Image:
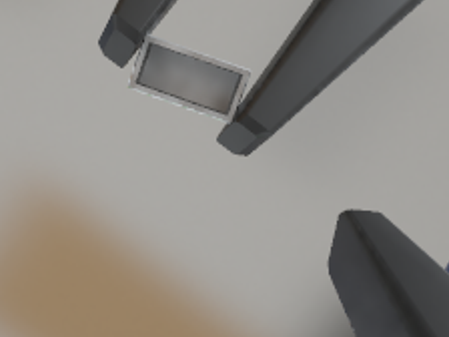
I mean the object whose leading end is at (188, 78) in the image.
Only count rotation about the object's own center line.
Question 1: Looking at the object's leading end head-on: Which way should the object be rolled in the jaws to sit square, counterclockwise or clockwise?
Clockwise
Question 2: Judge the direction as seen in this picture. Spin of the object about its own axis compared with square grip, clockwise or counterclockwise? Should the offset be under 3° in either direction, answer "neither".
Counterclockwise
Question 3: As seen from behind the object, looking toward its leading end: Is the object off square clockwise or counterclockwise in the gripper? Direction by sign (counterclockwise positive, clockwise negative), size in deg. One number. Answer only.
-18
